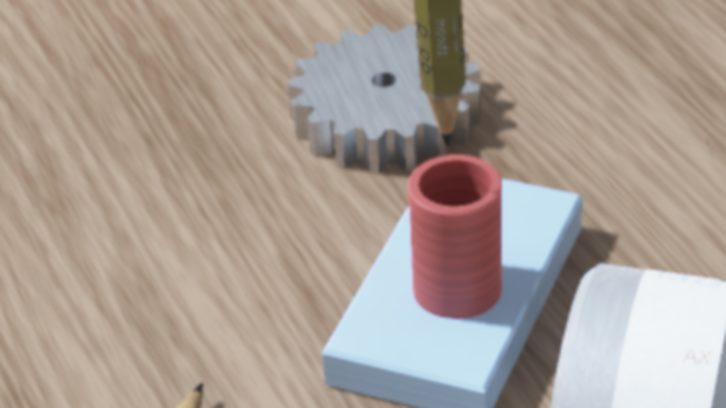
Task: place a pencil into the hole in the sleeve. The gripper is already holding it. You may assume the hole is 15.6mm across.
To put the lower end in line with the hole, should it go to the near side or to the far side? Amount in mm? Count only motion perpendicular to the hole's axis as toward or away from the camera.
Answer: 1 mm to the far side
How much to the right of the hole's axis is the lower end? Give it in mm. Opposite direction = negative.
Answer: -1
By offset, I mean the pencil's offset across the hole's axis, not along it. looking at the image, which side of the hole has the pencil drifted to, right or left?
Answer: left
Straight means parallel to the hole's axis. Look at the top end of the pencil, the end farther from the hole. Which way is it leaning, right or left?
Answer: Left
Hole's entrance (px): (455, 183)
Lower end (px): (447, 144)
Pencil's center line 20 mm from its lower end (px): (441, 62)
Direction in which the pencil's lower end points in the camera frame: [0.09, 0.70, 0.71]
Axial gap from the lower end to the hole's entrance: 11 mm
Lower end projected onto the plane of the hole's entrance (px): (448, 186)
